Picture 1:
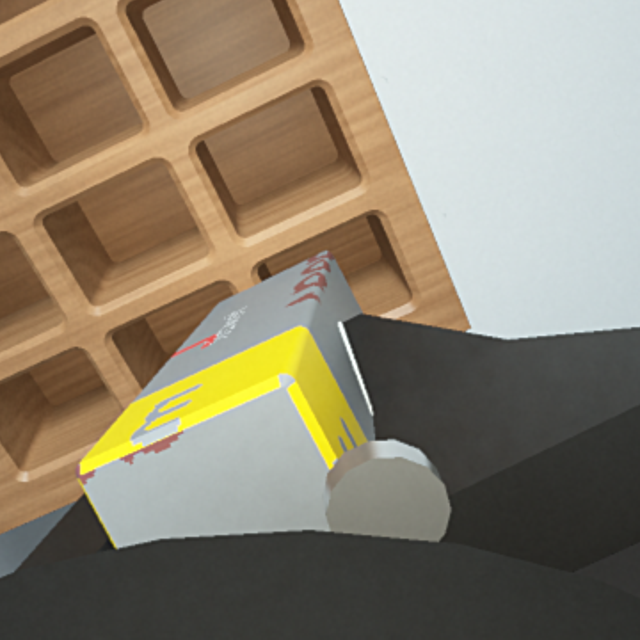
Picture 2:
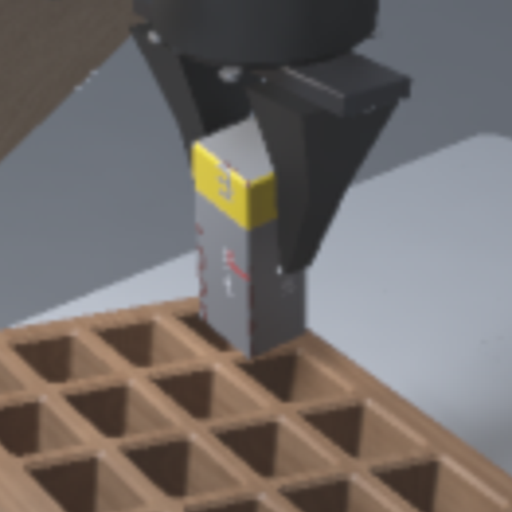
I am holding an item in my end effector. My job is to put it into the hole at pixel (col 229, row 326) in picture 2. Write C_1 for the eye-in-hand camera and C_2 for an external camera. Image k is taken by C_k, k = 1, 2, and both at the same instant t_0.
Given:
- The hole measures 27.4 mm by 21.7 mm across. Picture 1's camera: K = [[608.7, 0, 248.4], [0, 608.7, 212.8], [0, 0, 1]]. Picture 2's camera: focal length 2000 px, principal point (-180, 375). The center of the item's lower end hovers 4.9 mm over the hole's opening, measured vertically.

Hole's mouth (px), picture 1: (337, 286)
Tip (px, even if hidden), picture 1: (295, 321)
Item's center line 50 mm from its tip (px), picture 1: (246, 447)
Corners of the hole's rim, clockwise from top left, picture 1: (254, 270), (378, 213), (417, 303), (298, 355)
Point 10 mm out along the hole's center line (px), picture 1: (346, 307)
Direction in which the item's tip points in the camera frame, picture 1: [0.19, -0.13, 0.97]
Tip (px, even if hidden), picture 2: (252, 325)
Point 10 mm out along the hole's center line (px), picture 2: (232, 295)
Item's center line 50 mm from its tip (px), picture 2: (250, 188)
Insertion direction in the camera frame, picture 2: [-0.01, 0.89, 0.46]
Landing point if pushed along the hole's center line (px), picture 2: (250, 340)
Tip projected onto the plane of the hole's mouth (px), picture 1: (292, 311)
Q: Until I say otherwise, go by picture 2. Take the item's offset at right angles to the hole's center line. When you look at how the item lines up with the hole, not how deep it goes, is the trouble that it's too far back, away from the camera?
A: No
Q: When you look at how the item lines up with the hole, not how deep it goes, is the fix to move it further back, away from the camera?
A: Yes
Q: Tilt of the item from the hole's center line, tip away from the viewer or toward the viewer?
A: Away
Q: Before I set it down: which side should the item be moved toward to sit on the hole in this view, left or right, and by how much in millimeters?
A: Left, 7 millimeters
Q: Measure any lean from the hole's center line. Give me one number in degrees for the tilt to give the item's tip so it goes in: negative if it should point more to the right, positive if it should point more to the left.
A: +6°
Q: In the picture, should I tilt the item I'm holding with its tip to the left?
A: Yes
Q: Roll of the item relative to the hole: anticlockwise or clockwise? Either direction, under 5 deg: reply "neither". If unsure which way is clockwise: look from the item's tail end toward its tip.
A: neither
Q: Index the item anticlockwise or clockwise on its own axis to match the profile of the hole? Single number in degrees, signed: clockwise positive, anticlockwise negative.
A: 4
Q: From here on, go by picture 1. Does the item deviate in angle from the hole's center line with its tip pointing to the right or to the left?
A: Right
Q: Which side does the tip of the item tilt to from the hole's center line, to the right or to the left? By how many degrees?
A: Right, 10 deg
